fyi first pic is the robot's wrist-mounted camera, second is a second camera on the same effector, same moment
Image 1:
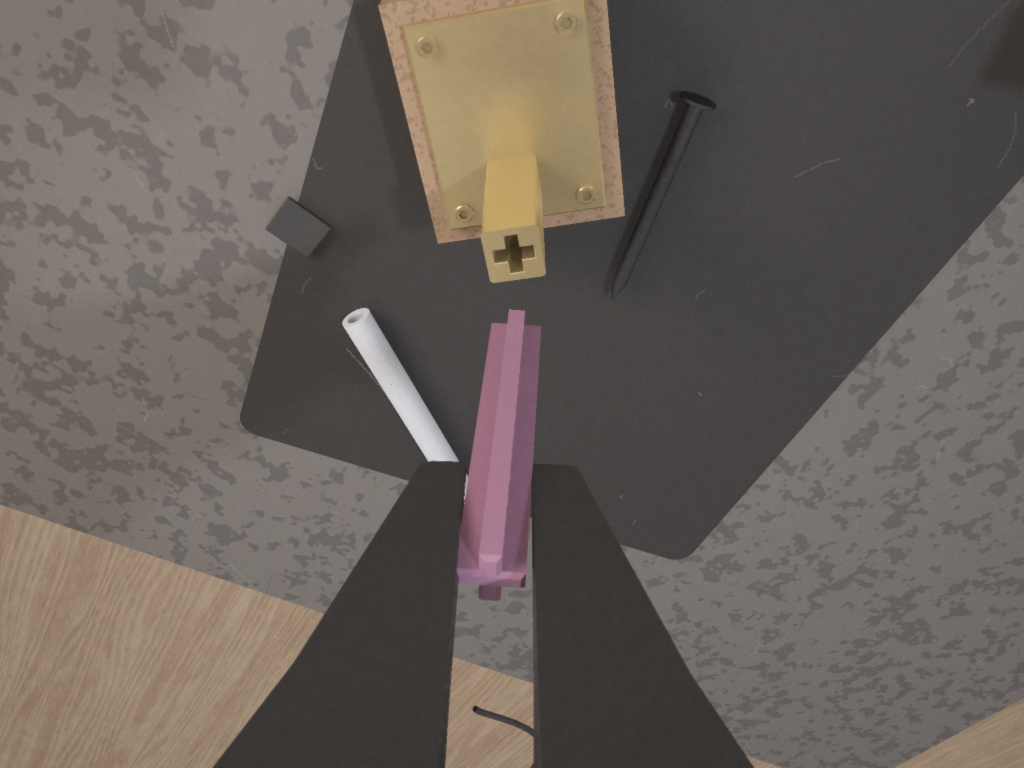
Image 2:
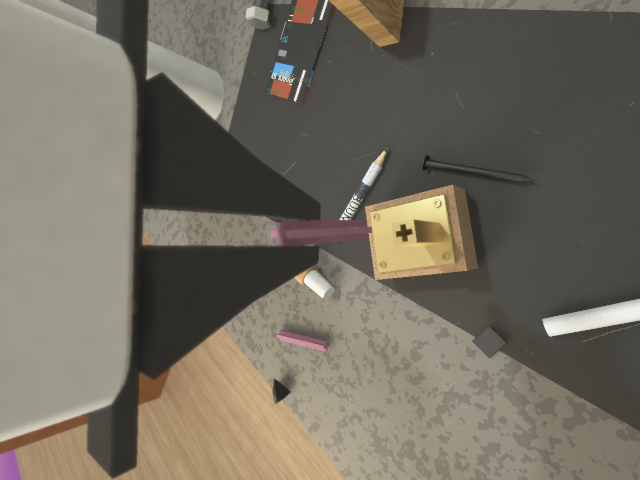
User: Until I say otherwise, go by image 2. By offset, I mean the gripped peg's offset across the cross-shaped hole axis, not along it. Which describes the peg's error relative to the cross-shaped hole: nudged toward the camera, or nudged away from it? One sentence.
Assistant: It's nudged away from the camera.
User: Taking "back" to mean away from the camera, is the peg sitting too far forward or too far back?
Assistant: too far back
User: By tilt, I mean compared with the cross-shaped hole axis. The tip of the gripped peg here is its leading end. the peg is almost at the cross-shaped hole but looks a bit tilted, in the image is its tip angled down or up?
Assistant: its tip is angled up.
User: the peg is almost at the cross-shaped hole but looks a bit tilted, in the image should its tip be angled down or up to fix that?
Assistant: its tip should be angled down.
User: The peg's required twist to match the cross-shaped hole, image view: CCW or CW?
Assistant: CCW
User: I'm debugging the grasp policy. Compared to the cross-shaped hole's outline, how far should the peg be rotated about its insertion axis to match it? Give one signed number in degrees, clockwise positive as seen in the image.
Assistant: -11°
